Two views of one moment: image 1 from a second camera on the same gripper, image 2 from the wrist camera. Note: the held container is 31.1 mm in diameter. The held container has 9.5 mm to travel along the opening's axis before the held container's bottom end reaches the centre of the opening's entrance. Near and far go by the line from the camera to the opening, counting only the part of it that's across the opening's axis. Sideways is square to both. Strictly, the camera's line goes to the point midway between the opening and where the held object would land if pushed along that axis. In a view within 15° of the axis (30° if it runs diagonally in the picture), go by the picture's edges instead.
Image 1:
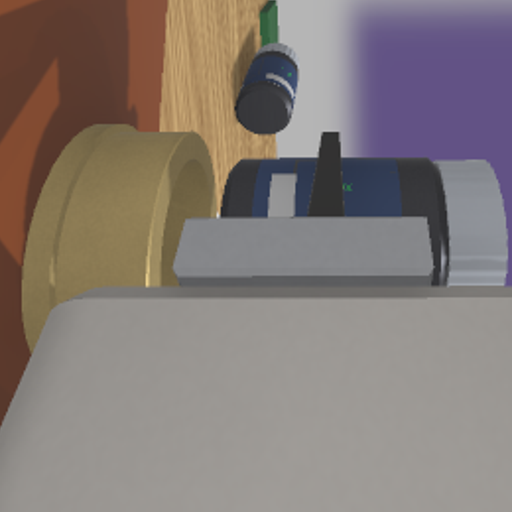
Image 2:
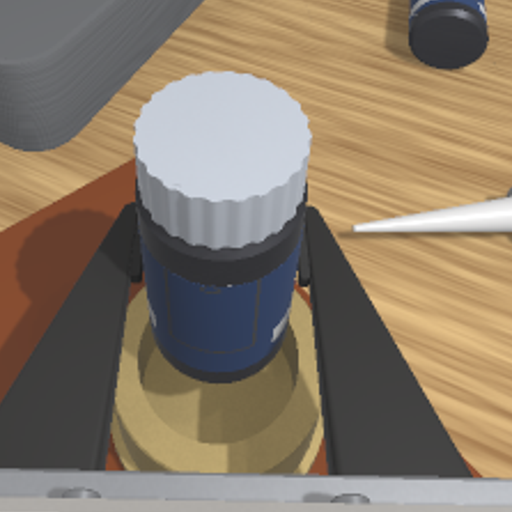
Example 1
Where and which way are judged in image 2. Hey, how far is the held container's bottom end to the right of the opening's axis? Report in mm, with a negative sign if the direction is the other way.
0.0

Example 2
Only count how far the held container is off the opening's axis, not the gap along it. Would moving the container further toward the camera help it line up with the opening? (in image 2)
Yes

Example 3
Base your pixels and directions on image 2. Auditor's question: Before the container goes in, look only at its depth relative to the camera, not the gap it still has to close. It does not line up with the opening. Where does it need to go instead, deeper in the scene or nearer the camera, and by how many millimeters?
Nearer the camera, 4.0 mm

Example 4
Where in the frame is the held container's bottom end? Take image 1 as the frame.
(232, 225)

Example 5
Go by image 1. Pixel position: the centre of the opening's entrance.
(189, 240)

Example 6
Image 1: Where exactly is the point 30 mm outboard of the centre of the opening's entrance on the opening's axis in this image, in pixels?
(317, 240)

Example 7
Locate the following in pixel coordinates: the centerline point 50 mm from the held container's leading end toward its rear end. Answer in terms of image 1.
(443, 224)

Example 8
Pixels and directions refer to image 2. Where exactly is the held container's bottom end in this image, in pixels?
(219, 315)

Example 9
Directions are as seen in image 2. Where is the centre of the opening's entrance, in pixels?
(218, 353)

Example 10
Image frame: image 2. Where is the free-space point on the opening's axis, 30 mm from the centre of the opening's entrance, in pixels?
(219, 282)

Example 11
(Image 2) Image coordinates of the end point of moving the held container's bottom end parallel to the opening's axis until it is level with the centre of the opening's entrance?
(218, 335)

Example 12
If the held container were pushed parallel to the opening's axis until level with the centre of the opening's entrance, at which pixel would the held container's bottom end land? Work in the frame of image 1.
(193, 225)
